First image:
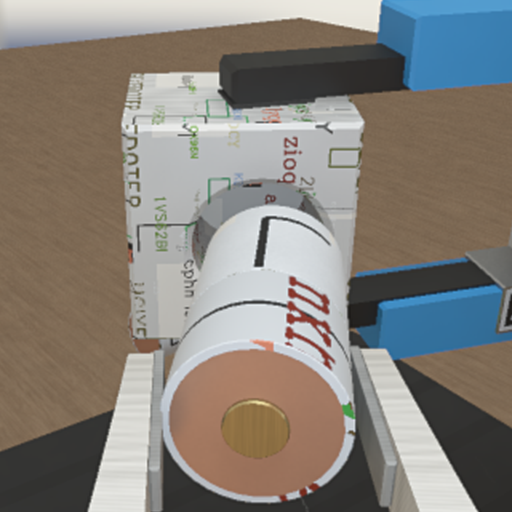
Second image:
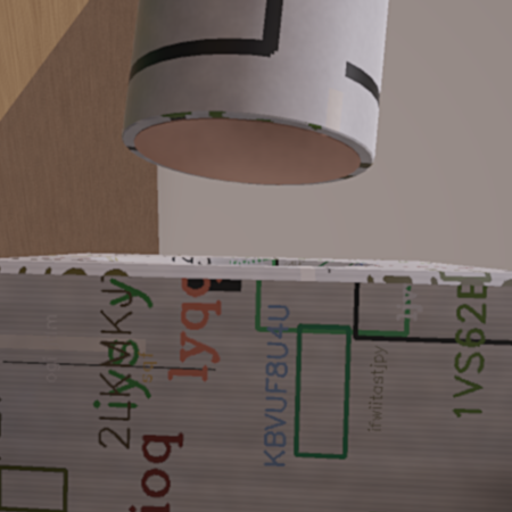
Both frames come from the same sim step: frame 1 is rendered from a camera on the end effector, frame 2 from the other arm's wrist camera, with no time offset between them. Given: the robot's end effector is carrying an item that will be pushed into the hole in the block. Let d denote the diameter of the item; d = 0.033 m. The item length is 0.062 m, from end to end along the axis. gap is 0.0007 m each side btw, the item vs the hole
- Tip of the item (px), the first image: [273, 269]
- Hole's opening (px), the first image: [259, 247]
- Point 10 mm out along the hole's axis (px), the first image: [262, 267]
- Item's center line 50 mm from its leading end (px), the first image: [259, 389]
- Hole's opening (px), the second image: [230, 260]
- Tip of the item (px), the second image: [245, 156]
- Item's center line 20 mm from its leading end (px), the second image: [261, 12]
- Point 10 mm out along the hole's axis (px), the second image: [232, 187]
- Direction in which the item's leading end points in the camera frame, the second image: [-0.11, 0.99, -0.10]
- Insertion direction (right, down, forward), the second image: [-0.02, 1.00, 0.04]
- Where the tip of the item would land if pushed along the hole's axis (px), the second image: [242, 261]
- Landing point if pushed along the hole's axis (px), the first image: [267, 242]

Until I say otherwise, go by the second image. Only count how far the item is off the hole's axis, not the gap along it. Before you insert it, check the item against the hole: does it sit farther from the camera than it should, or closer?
Closer

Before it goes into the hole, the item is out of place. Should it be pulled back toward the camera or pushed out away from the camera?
Pushed out

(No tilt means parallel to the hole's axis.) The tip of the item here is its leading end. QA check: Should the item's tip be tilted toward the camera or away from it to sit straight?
The tip should be tilted 8.6° away from the camera.

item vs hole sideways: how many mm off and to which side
1.6 mm, right

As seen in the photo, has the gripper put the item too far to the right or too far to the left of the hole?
It has put it too far to the right.

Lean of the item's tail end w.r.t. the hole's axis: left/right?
Right

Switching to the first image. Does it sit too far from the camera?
No.
